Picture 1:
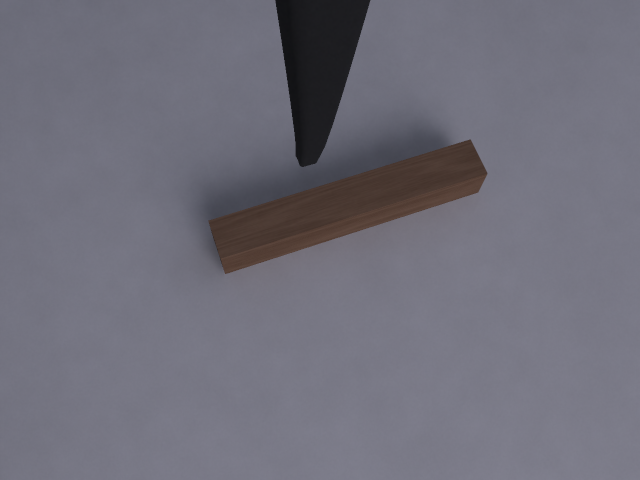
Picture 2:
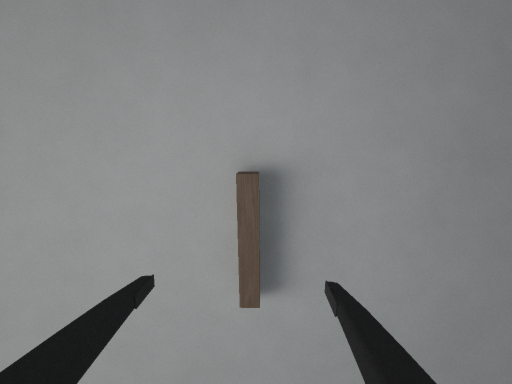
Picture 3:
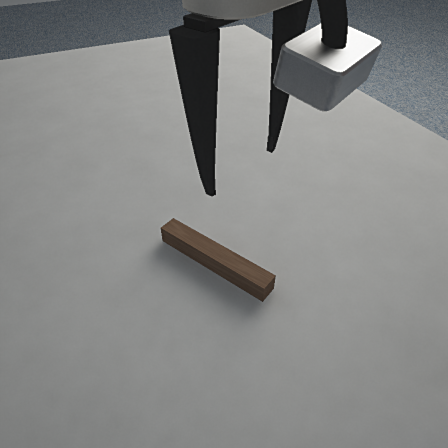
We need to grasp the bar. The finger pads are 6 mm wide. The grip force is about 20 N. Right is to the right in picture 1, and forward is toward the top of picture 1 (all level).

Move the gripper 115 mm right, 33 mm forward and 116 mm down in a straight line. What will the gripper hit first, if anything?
Nothing
